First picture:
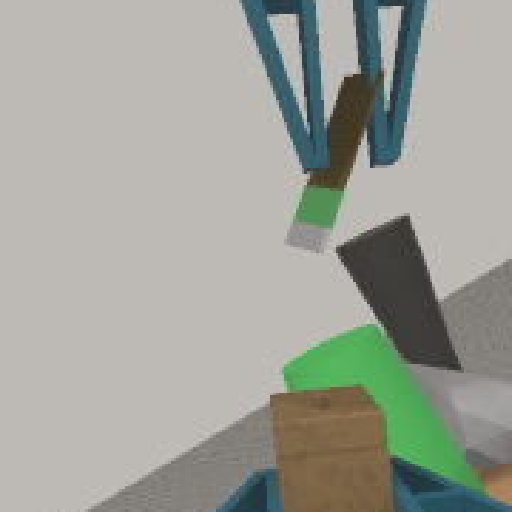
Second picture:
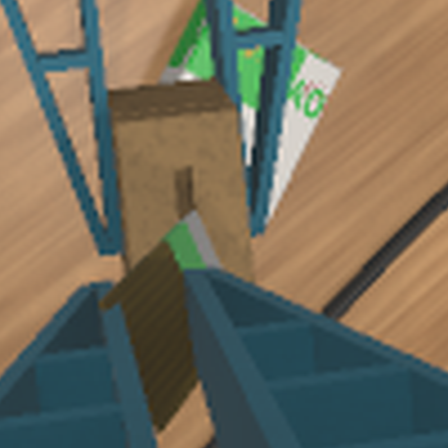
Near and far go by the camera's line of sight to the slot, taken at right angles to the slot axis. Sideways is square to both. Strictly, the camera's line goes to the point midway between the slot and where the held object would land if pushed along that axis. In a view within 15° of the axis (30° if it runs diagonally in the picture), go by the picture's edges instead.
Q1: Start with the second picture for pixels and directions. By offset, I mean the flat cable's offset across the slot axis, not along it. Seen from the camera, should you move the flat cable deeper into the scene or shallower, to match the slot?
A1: Deeper

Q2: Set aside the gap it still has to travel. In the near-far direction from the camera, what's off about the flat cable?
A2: It's too near the camera.

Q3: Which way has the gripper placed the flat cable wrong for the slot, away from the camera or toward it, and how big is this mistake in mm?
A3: Toward the camera, 2 mm.

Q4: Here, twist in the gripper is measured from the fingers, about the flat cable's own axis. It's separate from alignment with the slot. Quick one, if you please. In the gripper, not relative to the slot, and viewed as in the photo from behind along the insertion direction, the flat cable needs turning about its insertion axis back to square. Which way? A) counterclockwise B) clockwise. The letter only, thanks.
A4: B

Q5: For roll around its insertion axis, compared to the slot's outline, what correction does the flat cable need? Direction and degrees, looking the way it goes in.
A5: Clockwise 19°

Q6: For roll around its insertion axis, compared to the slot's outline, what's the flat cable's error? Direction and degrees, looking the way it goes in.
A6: Counterclockwise 19°

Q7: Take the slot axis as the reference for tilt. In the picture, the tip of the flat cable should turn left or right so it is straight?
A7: left

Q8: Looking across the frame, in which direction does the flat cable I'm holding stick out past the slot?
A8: To the right.
